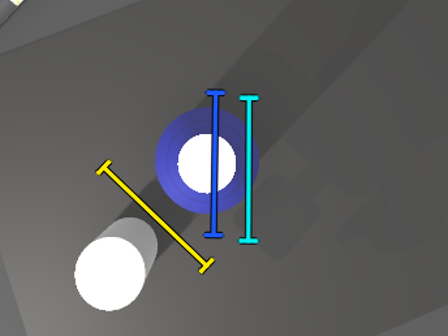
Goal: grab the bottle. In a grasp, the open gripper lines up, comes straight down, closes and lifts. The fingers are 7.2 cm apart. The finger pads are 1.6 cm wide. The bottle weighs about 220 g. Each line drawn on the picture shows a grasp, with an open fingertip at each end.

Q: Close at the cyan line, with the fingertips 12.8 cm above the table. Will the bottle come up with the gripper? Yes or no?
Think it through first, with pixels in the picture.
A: Open fingertips: (248, 240) and (249, 97)
Way in: clear.
The fingers overlap it by 2.1 cm from their tips.
They only catch its edge, so the first finger pushes it aside.
Answer: No
